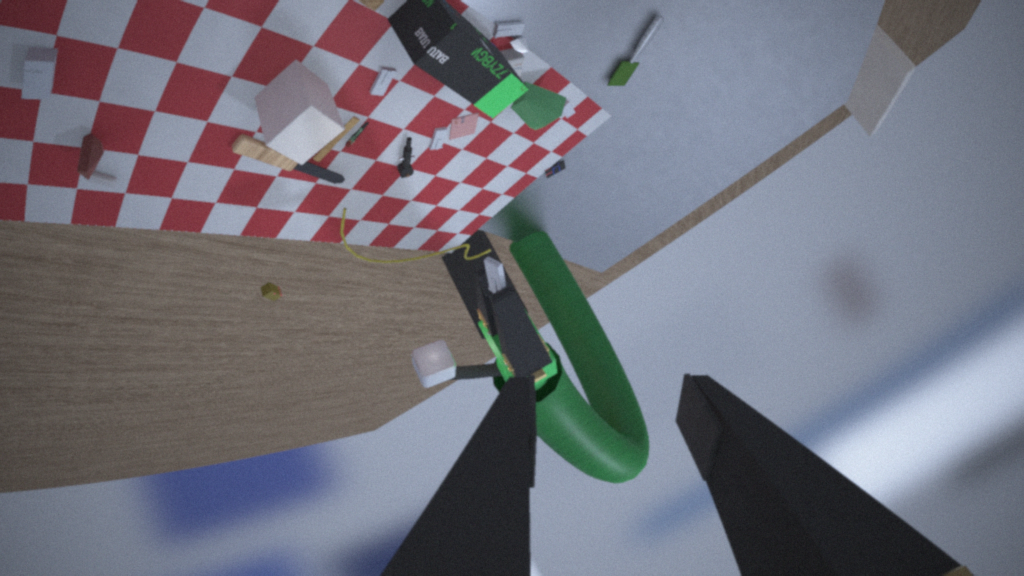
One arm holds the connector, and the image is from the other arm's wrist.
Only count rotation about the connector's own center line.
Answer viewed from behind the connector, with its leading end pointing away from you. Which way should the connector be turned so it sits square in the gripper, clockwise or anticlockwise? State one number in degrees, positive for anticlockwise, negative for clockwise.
21.2
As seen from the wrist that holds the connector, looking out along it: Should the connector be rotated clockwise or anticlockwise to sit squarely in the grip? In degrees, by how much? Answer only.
Anticlockwise, 21.2 degrees
